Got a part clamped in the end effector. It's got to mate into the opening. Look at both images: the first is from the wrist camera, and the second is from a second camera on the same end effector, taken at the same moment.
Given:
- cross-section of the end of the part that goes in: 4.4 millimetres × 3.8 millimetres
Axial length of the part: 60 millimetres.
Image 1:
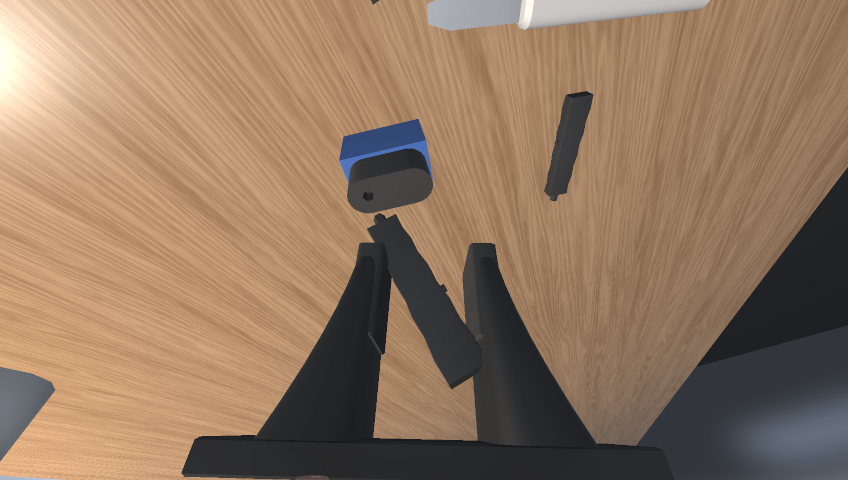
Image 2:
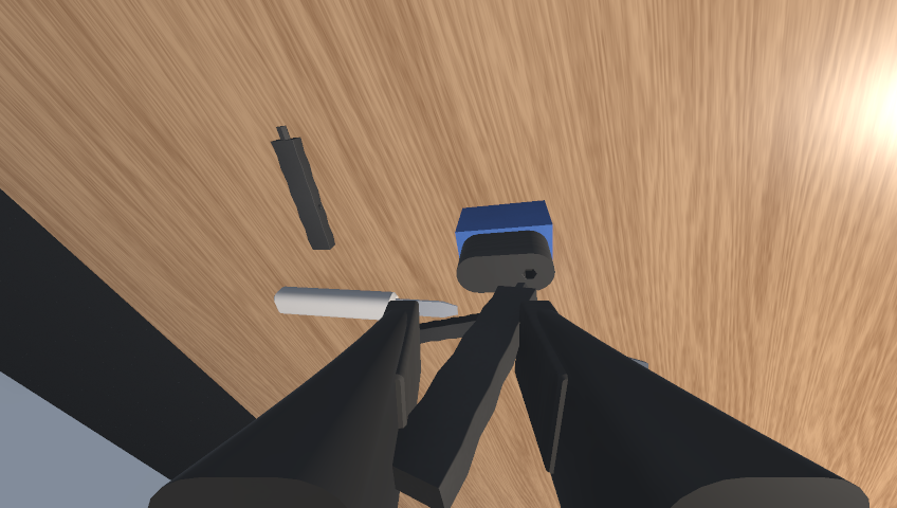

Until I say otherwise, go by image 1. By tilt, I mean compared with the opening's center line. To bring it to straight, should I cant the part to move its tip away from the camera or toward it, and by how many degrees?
Tip away from the camera, 3°
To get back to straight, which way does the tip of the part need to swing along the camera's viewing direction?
Away from the camera
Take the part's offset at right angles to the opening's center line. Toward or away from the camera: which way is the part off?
Away from the camera
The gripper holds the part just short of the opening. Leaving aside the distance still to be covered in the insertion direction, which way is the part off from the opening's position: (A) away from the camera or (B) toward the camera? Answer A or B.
A
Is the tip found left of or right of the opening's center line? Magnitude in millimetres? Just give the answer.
3.5 mm right
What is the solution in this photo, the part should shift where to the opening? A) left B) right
A
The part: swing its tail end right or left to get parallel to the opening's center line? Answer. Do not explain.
left
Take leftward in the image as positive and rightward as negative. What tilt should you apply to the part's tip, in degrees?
-19°
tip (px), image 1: [378, 217]
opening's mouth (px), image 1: [368, 196]
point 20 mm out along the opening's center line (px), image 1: [368, 229]
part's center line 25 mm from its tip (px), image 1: [407, 267]
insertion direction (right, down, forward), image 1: [-0.14, -0.67, 0.73]
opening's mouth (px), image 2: [529, 274]
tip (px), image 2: [522, 287]
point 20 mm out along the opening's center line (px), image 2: [535, 314]
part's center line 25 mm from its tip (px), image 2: [494, 337]
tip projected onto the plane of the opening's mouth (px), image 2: [520, 267]
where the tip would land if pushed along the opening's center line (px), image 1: [378, 200]
